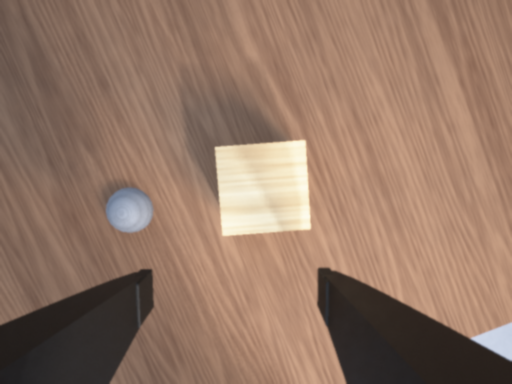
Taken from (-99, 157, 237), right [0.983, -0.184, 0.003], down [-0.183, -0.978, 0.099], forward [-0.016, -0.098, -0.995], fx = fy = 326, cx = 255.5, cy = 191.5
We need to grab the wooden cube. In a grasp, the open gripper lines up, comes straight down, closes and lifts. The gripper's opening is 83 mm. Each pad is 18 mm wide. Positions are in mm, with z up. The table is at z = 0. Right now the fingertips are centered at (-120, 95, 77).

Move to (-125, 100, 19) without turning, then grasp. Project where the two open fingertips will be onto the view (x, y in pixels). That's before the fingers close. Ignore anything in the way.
(172, 248) and (293, 247)

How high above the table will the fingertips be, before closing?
19 mm

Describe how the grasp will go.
The fingers miss it, and close on air.

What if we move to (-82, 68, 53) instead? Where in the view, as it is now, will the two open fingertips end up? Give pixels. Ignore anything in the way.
(240, 303) and (381, 302)

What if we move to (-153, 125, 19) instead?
(123, 220) and (245, 219)

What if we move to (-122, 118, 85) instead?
(133, 249) and (308, 248)

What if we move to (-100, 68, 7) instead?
(218, 279) and (332, 278)
